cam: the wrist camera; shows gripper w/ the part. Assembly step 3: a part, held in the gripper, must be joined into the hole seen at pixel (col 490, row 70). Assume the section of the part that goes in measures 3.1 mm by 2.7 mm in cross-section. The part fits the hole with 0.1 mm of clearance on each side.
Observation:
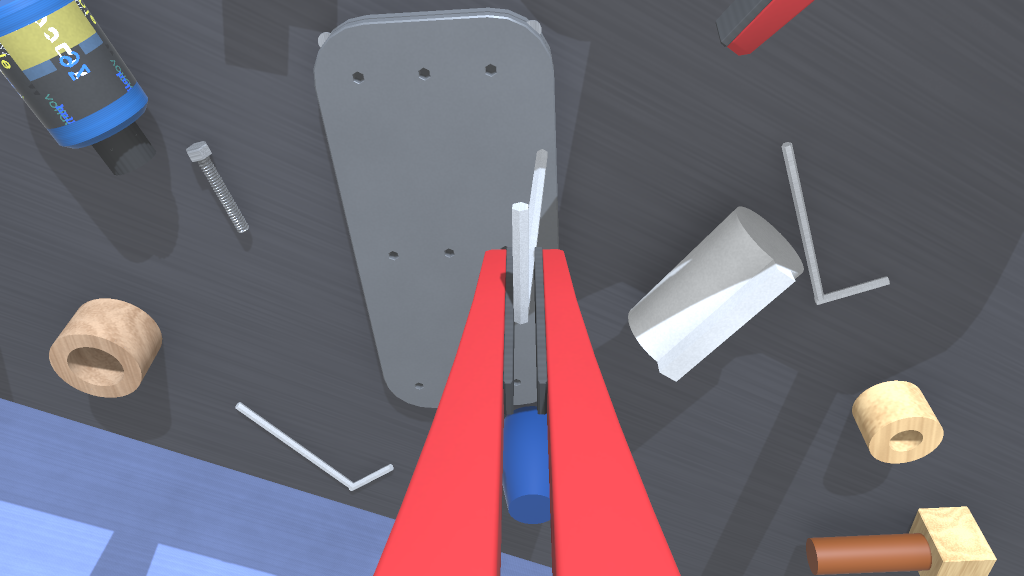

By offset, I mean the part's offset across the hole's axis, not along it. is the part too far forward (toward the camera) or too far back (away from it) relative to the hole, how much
too far back, 11.0 mm
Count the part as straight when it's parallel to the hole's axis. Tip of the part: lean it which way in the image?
Left
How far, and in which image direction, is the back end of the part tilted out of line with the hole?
5° to the left
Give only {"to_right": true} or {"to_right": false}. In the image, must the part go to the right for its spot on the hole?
{"to_right": false}
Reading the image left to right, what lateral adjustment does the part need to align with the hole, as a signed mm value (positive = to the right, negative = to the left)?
-14.0 mm
